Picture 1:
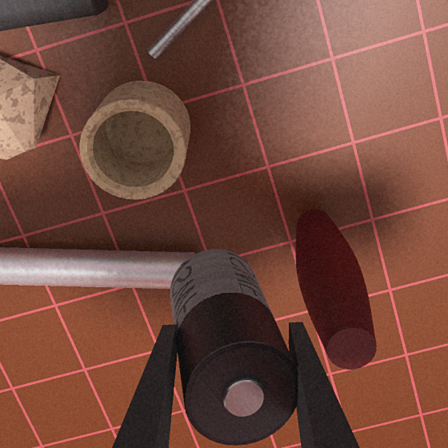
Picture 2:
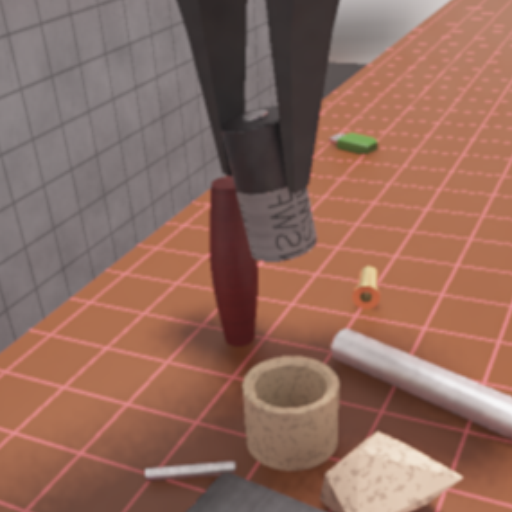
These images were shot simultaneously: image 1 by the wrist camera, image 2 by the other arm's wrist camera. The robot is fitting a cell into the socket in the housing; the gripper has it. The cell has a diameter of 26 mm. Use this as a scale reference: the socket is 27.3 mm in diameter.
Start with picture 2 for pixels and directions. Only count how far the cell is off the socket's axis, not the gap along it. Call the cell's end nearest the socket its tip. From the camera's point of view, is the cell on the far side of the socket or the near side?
The far side

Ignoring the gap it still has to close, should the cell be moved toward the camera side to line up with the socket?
Yes

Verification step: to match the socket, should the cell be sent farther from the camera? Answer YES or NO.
NO

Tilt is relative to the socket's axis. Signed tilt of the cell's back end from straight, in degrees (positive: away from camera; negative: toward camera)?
+2°

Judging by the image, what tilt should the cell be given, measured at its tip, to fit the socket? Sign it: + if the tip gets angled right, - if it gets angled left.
-10°

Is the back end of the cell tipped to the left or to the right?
left
